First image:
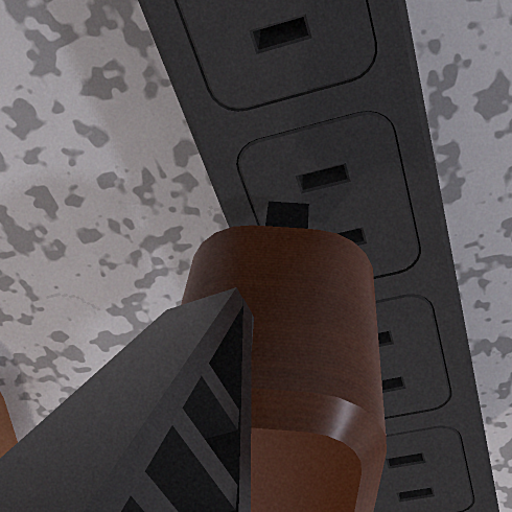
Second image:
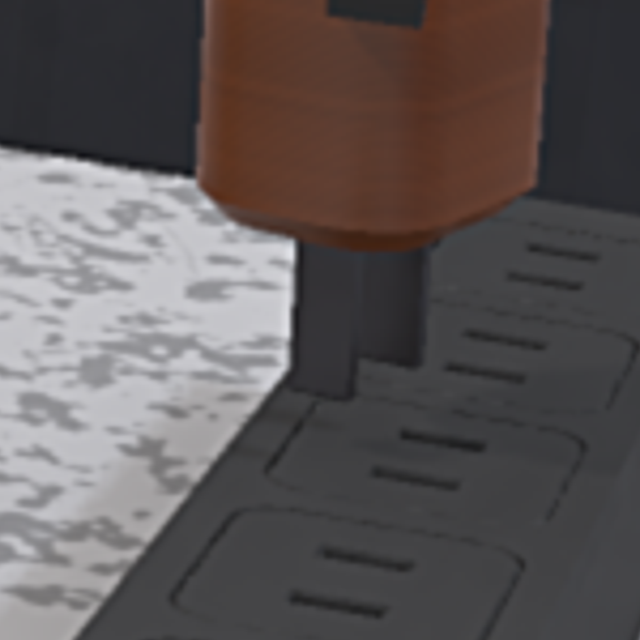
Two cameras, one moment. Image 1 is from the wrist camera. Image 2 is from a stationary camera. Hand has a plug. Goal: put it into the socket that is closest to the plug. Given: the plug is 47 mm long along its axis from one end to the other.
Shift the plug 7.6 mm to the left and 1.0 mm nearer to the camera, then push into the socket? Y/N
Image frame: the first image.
No. That move goes the wrong way. Tilt the plug's rear end 3° to the right and 2° nearer to the camera, pivoting on its tip. Roll it 19° anticlockwise, as seen from its rear end. Shift the plug 7.6 mm to the right and 1.0 mm nearer to the camera. Then guide it straight in.
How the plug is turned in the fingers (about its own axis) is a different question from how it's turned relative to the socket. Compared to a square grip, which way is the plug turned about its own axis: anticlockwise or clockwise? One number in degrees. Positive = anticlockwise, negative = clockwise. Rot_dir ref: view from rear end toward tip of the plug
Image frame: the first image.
-25
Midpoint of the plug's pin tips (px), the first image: (286, 237)
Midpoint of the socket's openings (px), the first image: (332, 210)
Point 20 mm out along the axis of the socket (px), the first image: (339, 284)
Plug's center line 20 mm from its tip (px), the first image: (279, 323)
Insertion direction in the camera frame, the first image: [0.03, -0.57, 0.82]
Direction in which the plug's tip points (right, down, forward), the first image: [0.07, -0.60, 0.79]
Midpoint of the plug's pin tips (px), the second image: (355, 379)
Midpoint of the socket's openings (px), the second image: (428, 458)
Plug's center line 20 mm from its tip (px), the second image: (369, 164)
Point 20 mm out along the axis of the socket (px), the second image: (456, 246)
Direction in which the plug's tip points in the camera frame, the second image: [-0.07, 0.93, 0.35]
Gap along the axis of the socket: 6.0 mm
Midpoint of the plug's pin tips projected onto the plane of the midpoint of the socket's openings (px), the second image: (347, 442)
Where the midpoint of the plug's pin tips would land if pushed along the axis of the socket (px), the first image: (287, 217)
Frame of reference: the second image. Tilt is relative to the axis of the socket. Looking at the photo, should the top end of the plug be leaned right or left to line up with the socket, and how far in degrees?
Right, 3°
